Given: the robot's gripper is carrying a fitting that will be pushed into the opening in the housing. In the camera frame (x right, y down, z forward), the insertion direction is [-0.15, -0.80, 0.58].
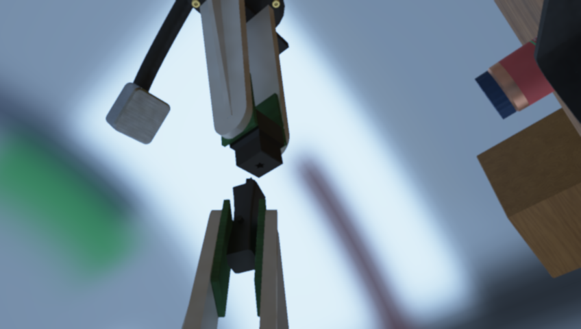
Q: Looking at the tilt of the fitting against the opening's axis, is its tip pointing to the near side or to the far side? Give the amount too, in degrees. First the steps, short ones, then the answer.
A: If it were straight, the fitting would be seen about 56° from end-on
It's seen about 42° from end-on
Its back end leans 56 - 42 = 14° to the near side, so its tip points to the far side
Answer: far side, 14°

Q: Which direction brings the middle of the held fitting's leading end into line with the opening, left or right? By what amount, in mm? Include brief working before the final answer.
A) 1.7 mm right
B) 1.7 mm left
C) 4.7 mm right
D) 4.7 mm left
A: Tip at [250, 180], opening at [260, 165]
Gap along the axis ≈ 10.8 mm
Pushed straight in, it lands at [248, 159]
Its miss has a component of 11.0 px left
Scale that way ≈ 2.33 px/mm
Offset = 11.0 / 2.33 = 4.7 mm
Answer: C

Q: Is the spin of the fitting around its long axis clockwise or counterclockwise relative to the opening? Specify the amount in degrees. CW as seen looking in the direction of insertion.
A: Can't tell exactly from this view: probably between 28° clockwise and 15° counterclockwise. I'd look again from closer, or from another side.

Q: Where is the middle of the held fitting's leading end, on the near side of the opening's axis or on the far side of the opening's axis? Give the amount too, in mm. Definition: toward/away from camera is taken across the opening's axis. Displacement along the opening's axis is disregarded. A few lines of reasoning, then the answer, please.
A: Tip at [250, 180], opening at [260, 165]
Gap along the axis ≈ 10.8 mm
Pushed straight in, it lands at [248, 159]
Its miss has a component of 7.9 px to the near side
Scale that way ≈ 1.38 px/mm
Offset = 7.9 / 1.38 = 5.7 mm
Answer: near side, 5.7 mm

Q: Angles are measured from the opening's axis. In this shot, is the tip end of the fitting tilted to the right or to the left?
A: It's tilted to the right.
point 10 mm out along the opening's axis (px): [262, 184]
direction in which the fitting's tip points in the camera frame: [-0.01, -0.64, 0.77]
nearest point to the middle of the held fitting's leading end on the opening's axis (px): [262, 186]
